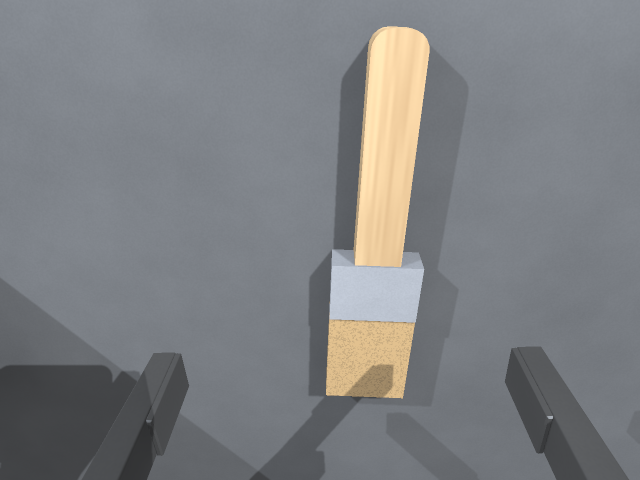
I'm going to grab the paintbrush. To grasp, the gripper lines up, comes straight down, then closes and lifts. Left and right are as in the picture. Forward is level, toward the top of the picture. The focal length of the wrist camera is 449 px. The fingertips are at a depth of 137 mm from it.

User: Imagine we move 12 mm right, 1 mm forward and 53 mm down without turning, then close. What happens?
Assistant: It's held firmly, and lifts cleanly.
